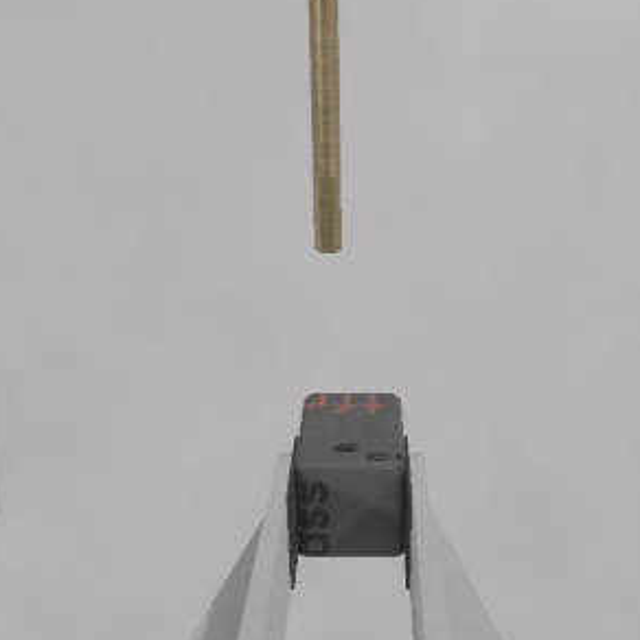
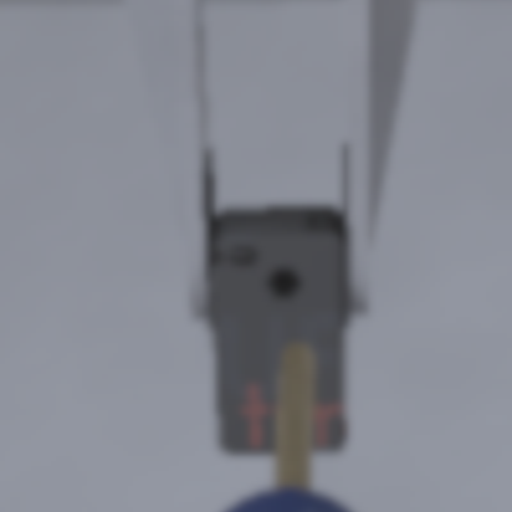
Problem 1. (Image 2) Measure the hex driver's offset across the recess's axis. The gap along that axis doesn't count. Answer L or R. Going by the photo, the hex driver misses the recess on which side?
R
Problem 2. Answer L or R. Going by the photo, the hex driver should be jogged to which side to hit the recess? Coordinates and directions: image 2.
L
